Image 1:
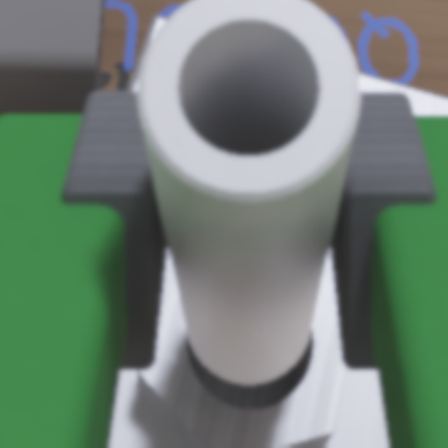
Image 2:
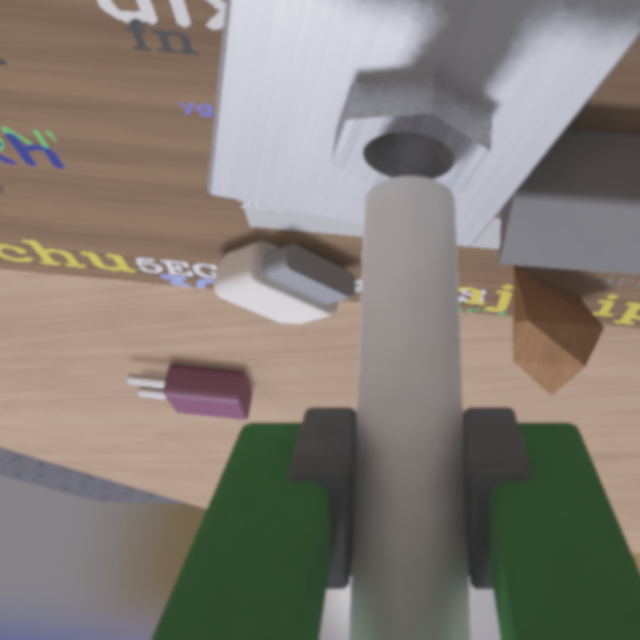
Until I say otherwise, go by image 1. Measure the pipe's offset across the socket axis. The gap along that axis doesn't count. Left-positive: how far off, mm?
1.0 mm
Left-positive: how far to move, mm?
-1.0 mm
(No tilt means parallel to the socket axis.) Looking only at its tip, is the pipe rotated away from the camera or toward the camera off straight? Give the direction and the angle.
Away from the camera, 6°
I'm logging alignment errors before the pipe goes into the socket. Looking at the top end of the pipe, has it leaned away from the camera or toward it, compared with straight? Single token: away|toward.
toward
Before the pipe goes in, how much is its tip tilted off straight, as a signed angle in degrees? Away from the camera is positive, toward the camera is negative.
+6°
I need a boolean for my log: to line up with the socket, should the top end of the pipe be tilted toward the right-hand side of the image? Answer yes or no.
yes
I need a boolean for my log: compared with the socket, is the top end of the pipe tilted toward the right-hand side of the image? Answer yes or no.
no
